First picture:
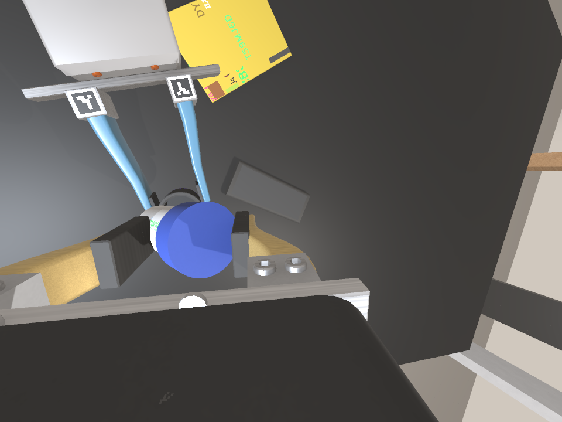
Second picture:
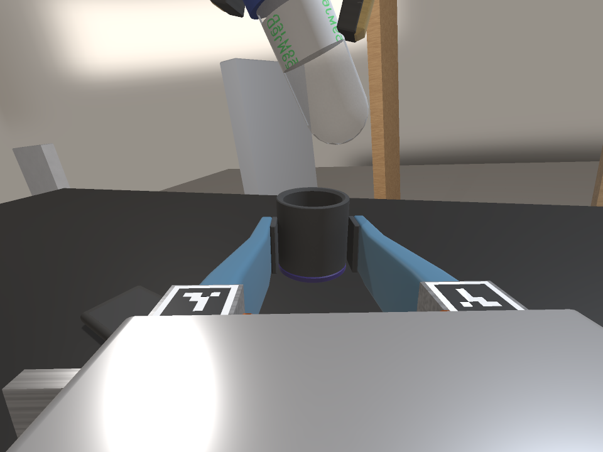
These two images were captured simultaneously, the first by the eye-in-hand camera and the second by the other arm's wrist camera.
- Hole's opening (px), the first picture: (181, 213)
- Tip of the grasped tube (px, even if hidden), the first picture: (154, 225)
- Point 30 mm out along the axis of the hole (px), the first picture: (178, 222)
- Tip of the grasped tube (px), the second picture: (348, 140)
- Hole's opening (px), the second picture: (312, 196)
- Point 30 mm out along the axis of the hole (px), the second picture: (313, 130)
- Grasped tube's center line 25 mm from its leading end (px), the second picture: (324, 84)
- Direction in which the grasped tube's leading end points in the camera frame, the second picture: [0.43, 0.83, 0.34]
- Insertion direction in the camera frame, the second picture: [0.01, 0.93, 0.38]
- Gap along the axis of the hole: 26 mm
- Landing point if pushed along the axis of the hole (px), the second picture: (345, 197)
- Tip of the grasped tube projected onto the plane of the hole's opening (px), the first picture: (160, 217)
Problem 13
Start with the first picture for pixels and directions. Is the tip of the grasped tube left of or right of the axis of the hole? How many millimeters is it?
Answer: 15 mm left
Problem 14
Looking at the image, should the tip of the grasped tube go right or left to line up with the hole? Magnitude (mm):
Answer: 15 mm right
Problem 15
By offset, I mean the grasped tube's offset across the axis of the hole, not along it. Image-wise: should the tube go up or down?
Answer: Up
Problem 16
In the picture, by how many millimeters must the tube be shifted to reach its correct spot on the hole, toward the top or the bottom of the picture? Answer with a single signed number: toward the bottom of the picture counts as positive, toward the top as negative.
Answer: -2 mm
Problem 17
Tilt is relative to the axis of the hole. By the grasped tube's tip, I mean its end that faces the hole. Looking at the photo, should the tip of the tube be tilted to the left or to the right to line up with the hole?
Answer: To the right.
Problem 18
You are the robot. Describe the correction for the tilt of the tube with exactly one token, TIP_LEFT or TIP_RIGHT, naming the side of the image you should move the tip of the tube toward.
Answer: TIP_RIGHT
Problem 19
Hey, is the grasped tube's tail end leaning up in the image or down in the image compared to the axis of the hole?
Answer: Up
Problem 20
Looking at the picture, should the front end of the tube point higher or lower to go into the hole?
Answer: higher
